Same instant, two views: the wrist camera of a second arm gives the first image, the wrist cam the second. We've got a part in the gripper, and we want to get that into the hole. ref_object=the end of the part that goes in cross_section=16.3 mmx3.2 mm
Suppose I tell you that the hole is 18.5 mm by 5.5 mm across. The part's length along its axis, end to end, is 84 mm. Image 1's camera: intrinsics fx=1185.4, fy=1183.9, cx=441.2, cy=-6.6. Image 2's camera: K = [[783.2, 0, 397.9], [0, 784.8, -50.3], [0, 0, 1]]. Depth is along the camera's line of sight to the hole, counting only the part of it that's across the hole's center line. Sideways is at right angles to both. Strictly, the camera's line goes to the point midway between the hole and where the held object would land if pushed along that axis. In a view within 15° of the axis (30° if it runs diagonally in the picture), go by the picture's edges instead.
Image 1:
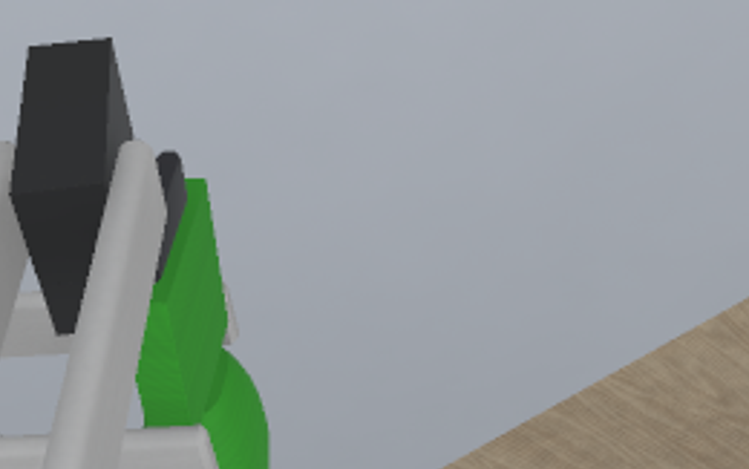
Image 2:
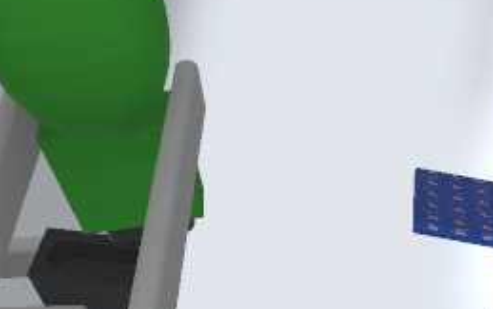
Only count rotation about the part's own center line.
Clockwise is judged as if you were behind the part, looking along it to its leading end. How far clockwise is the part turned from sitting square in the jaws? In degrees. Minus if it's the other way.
-6

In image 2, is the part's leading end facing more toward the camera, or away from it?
Away

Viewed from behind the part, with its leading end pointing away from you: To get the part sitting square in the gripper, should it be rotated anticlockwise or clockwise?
Clockwise

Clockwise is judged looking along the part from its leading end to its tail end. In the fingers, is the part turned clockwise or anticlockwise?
Clockwise

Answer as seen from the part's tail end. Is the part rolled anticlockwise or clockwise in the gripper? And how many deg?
6° anticlockwise
